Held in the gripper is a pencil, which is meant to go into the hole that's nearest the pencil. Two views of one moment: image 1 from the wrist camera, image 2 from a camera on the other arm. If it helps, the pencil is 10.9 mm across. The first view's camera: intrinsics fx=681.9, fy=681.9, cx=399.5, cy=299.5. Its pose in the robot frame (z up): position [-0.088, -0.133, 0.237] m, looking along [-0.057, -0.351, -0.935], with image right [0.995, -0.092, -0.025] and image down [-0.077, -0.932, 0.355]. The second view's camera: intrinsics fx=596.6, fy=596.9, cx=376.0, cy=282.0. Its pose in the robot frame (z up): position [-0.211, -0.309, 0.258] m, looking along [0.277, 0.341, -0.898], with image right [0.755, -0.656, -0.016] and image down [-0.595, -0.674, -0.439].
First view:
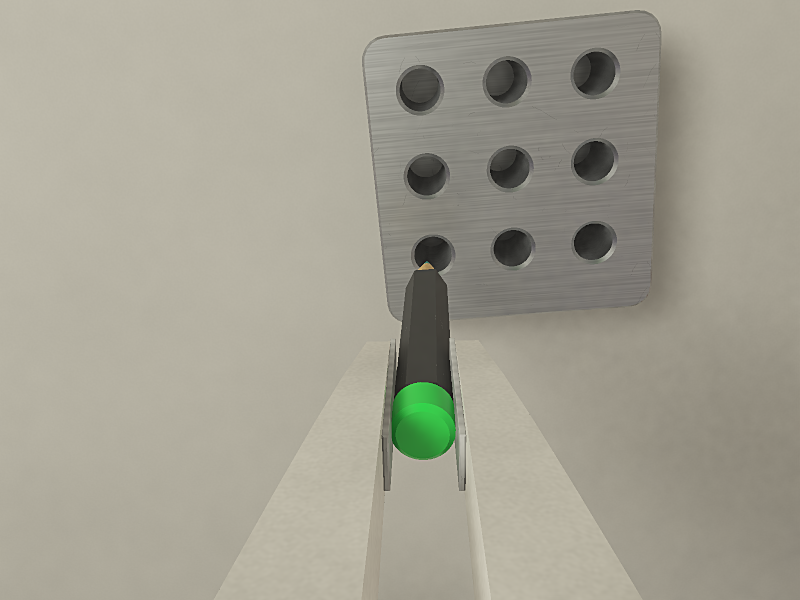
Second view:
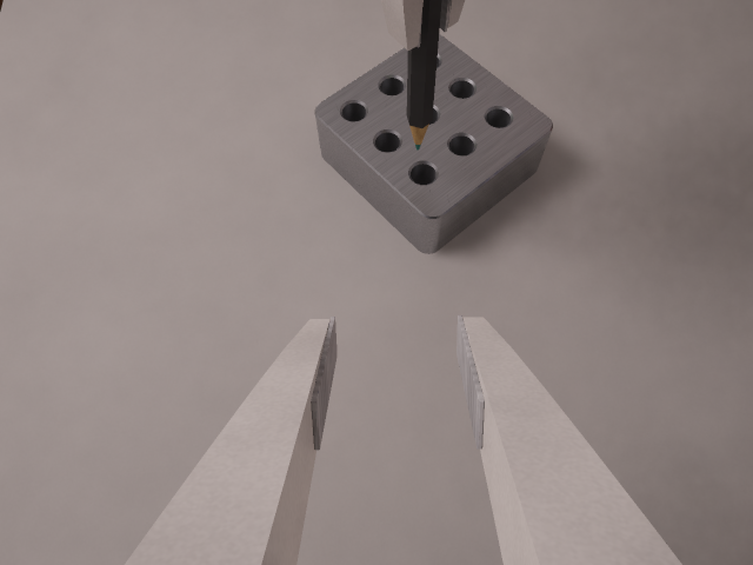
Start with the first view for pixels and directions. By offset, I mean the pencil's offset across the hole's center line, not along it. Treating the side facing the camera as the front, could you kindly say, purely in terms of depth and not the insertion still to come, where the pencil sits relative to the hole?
In front of it

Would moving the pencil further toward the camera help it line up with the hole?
No

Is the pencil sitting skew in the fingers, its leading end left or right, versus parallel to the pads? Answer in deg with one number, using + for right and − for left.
1

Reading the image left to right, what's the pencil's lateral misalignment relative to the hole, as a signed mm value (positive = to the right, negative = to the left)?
-2.0 mm

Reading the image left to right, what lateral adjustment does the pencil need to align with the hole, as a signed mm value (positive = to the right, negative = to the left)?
+2.0 mm

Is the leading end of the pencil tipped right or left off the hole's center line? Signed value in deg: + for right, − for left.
1
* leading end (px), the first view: (426, 263)
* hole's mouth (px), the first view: (433, 255)
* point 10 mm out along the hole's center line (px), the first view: (433, 265)
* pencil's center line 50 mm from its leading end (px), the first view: (425, 332)
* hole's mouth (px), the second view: (423, 172)
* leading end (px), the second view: (417, 149)
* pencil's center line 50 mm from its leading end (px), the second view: (422, 62)
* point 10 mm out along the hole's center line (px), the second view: (424, 159)
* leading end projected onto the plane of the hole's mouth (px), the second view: (416, 171)
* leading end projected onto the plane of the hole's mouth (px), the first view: (426, 247)
